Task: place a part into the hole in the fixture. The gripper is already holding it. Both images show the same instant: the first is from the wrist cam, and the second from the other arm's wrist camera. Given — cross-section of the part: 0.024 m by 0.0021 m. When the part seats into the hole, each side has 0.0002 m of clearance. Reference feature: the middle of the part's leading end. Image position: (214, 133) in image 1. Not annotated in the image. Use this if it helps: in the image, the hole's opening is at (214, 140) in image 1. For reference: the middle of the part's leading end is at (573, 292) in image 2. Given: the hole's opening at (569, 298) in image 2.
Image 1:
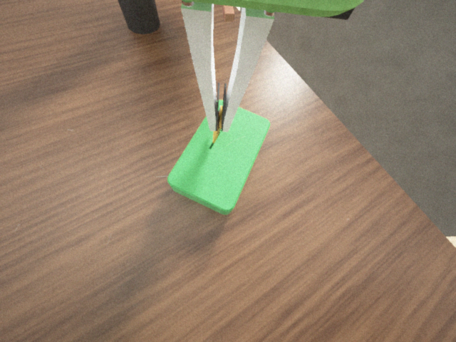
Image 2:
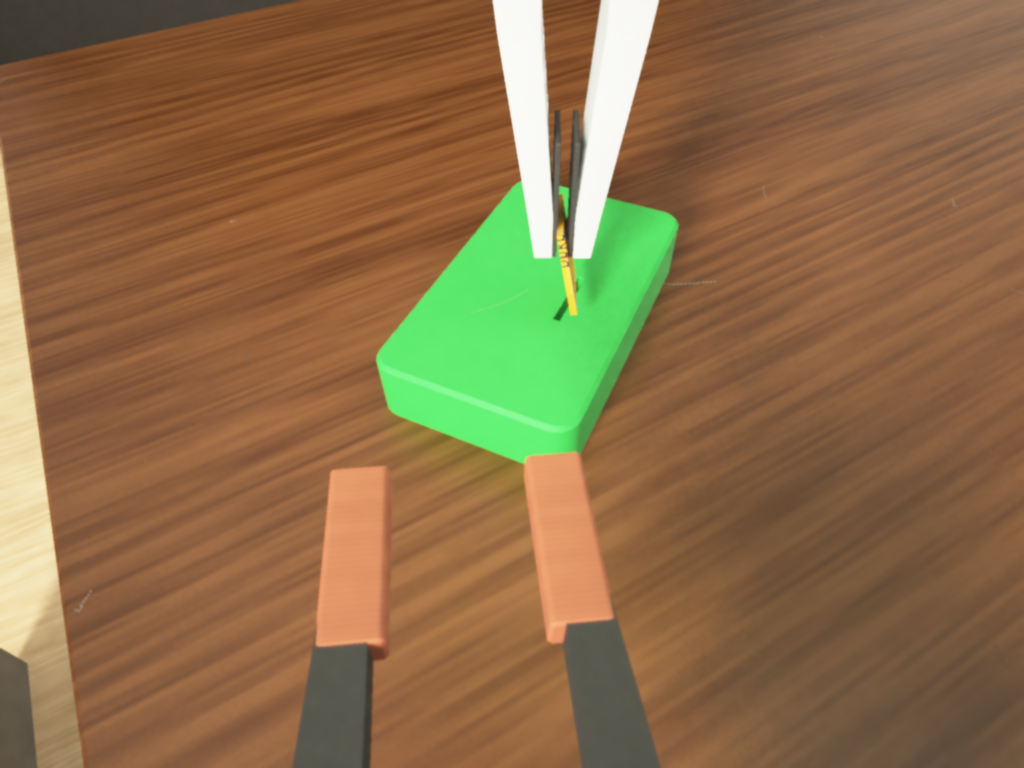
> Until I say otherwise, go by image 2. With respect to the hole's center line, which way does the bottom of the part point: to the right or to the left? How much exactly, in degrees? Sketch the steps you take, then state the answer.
Bottom at (573, 292)
30 mm back along its center line: (560, 219)
If it were straight, that would be at (578, 220)
The difference has a component of 17.4 px to the left
At about 3.17 px/mm, that's 17.4 / 3.17 = 5.5 mm
Its rear end leans asin(5.5 / 30) = 11° that way, so its bottom points to the right
=> right, 11°
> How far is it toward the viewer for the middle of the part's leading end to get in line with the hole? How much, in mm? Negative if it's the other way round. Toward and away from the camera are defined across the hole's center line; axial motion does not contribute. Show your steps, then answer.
Image 2: bottom at (573, 292), hole at (569, 298)
Image 1: bottom at (214, 133), hole at (214, 140)
Let g be the gap along the axis, d the offset away from image 2's camera, and s the offset to the right in image 2
s ≈ 1.2 mm
In image 2 it looks 2.0 mm out along the axis: 0.74 g + 0.67 d = 2.0
In image 1 it looks 7.4 mm out along the axis: 0.52 g - 0.85 d + 0.07 s = 7.4
Solving: g = 6.8 mm, d = -4.5 mm
=> -4.5
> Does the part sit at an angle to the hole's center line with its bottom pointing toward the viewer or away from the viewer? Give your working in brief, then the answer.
Bottom at (573, 292)
30 mm back along its center line: (560, 219)
If it were straight, that would be at (578, 220)
The difference has a component of 2.4 px away from the viewer
At about 1.9 px/mm, that's 2.4 / 1.9 = 1.3 mm
Its rear end leans asin(1.3 / 30) = 2° that way, so its bottom points toward the viewer
=> toward
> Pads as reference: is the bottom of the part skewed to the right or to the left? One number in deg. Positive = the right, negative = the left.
10
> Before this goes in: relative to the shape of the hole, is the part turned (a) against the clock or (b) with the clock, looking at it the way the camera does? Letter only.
a
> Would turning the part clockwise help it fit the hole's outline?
Yes.
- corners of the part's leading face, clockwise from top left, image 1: (213, 123), (215, 123), (214, 143), (212, 143)
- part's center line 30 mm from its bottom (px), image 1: (220, 117)
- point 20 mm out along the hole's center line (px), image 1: (215, 129)
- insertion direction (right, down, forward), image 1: [-0.09, 0.37, 0.93]
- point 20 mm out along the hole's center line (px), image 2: (572, 254)
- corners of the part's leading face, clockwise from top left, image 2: (569, 272), (575, 271), (577, 314), (570, 315)
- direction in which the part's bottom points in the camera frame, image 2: [0.20, 0.68, 0.71]
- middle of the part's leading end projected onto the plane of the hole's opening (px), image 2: (572, 307)
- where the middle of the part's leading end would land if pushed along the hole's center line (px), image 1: (214, 136)
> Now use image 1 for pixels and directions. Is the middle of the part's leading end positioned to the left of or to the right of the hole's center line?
left
